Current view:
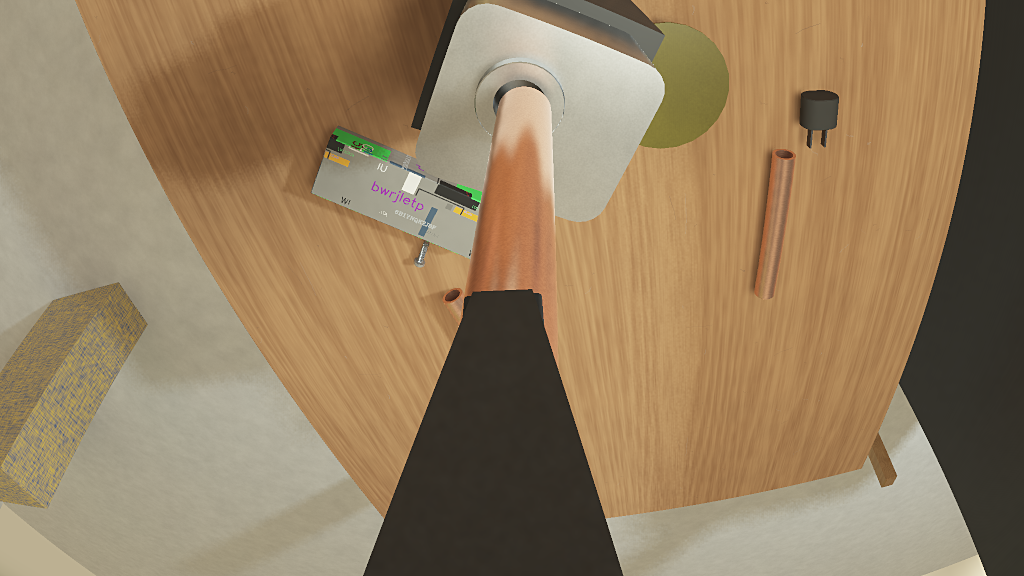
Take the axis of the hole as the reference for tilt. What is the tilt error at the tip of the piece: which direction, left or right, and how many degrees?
Right, 2°
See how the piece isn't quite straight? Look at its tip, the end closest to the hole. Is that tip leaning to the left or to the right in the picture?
Right
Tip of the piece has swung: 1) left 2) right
2
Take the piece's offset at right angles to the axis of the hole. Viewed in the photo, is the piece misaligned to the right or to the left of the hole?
Right
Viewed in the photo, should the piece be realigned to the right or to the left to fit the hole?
Left
